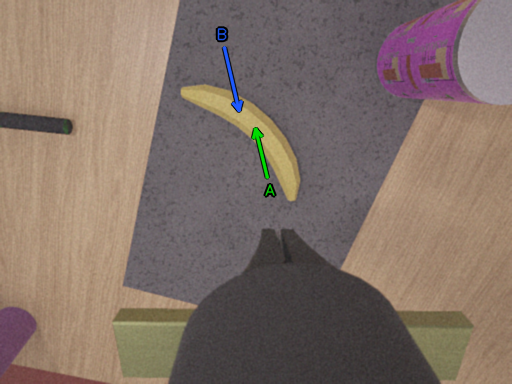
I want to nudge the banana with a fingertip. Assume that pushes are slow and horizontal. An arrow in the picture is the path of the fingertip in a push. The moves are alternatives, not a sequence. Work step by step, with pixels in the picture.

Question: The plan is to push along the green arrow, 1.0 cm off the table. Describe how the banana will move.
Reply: Center of mass: (256, 134)
Path: (267, 177) to (255, 129)
Looking along the push, its line passes 0.1 cm right of the center of mass.
The fingertip meets that side 74° from head-on, so it slides along it, and the force ends up right of the center of mass.
That turns it counterclockwise.
Answer: It slides, and turns counterclockwise by about 15° (seen from above).

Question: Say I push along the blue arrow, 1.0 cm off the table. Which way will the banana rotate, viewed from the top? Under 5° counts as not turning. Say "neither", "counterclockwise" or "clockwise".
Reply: Center of mass: (256, 134)
Path: (224, 47) to (239, 110)
Looking along the push, its line passes 1.1 cm right of the center of mass.
Pushing on the right turns it counterclockwise.
Answer: counterclockwise
